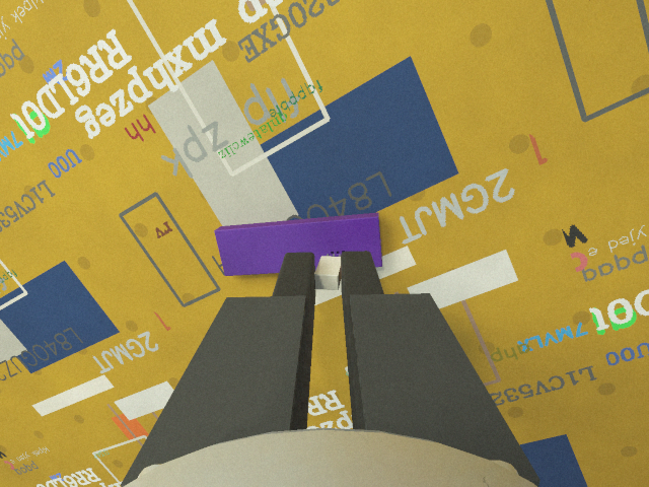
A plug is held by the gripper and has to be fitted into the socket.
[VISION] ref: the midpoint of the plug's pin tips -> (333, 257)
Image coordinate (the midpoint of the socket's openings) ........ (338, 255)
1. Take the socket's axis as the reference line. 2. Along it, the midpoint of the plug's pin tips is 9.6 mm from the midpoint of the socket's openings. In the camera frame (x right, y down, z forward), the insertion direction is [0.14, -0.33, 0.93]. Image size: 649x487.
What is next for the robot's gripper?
Twist the plug 6° counterclockwise, as seen from its back end. Shift the plug 1.5 mm right and 2.4 mm farther from the camera. Then slide it straight in.
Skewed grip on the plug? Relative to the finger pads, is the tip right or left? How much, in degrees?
right, 8°
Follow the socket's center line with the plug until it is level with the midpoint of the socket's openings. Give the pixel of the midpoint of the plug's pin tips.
(336, 249)
